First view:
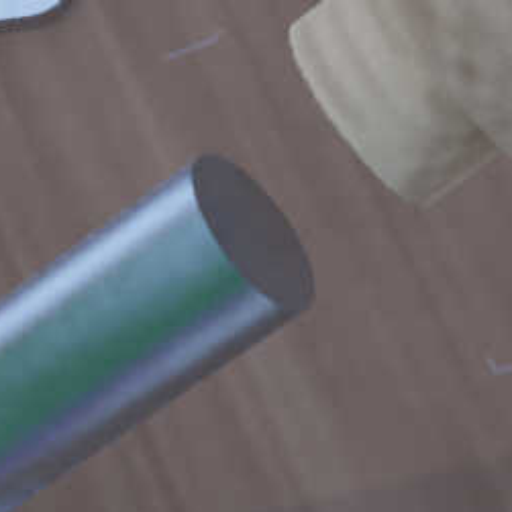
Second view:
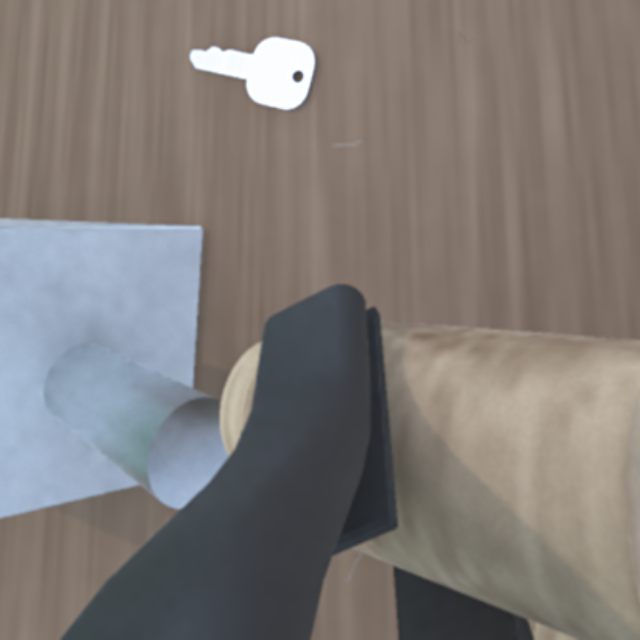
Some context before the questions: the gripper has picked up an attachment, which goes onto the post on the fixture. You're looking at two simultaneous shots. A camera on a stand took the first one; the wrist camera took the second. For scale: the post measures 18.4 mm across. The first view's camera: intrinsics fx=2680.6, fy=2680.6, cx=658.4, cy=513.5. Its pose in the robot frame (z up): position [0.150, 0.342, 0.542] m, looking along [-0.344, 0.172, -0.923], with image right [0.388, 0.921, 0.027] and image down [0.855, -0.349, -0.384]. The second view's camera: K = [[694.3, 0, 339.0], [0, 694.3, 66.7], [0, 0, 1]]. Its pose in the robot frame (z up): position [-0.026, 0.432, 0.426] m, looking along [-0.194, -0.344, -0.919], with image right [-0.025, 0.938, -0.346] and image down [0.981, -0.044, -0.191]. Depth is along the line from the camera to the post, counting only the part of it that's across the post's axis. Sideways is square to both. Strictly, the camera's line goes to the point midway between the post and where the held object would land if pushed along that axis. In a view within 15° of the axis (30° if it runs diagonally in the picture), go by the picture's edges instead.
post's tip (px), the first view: [254, 232]
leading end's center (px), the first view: [359, 116]
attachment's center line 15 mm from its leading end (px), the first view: [475, 30]
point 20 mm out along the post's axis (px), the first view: [410, 123]
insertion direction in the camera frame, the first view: [-0.81, 0.50, 0.32]
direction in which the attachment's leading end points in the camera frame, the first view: [-0.81, 0.55, 0.22]
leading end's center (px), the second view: [271, 405]
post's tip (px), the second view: [195, 451]
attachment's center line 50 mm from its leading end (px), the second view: [513, 459]
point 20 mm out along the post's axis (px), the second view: [254, 487]
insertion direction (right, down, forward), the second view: [-0.63, 0.14, 0.77]
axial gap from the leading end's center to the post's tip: 12 mm
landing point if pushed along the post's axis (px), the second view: [237, 390]
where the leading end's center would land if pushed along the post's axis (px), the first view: [271, 178]
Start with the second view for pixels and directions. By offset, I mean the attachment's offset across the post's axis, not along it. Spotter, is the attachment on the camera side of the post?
No
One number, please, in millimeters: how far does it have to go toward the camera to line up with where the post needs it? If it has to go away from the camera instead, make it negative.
+3 mm
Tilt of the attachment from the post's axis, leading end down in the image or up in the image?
down
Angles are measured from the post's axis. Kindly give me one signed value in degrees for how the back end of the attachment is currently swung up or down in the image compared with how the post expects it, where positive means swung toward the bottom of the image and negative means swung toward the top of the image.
-6°
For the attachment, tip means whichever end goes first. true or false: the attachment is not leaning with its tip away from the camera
true
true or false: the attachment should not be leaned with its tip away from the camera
false
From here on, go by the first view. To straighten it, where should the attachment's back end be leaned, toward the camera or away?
It should be leaned toward the camera.
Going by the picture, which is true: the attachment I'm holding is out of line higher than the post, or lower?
higher
